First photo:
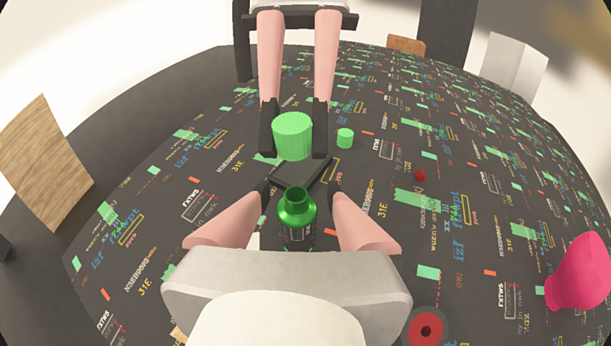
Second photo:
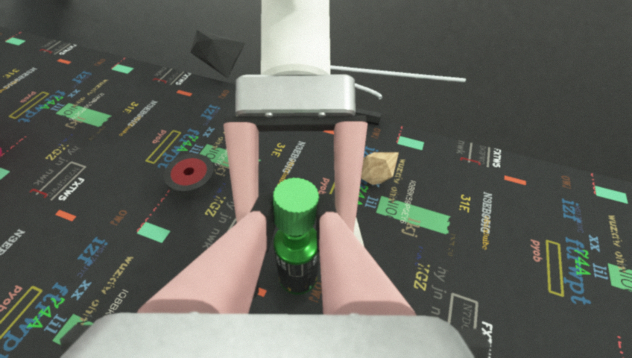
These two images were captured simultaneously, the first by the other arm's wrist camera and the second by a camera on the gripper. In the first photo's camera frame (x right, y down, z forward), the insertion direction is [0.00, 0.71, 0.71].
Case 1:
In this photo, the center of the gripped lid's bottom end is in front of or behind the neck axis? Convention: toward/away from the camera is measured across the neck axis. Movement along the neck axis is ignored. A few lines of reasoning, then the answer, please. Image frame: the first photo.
The first photo: lower end at [294, 148], neck at [295, 193]
The second photo: lower end at [294, 218], neck at [295, 227]
Let g be the gap along the axis, d the offset away from the first photo's camera, and s the offset to the right in the first photo
s ≈ 0.6 mm
In the first photo it looks 27.7 mm out along the axis: 0.64 g + 0.77 d = 27.7
In the second photo it looks 5.1 mm out along the axis: 0.51 g - 0.86 d - 0.02 s = 5.1
Solving: g = 29.4 mm, d = 11.5 mm
So: Behind
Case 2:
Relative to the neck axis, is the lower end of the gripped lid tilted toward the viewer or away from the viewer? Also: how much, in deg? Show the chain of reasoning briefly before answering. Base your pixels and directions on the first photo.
Lower end at [294, 148]
10 mm back along its center line: [293, 135]
If it were straight, that would be at [294, 135]
The difference has a component of 0.6 px toward the viewer
At about 0.98 px/mm, that's 0.6 / 0.98 = 0.6 mm
Its top leans asin(0.6 / 10) = 3° that way, so its lower end points away from the viewer
So: Away, 3°
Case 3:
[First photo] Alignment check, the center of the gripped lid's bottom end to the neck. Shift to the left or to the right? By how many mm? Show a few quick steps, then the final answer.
Lower end at [294, 148], neck at [295, 193]
Gap along the axis ≈ 29.5 mm
Pushed straight on, it lands at [296, 181]
Its miss has a component of 0.9 px to the right
Scale that way ≈ 1.45 px/mm
Offset = 0.9 / 1.45 = 0.6 mm
So: Left, 0.6 mm
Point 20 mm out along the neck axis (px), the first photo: [294, 172]
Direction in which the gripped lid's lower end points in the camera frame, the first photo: [0.07, 0.65, 0.75]
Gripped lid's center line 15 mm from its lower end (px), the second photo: [295, 200]
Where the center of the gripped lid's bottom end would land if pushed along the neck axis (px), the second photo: [296, 244]
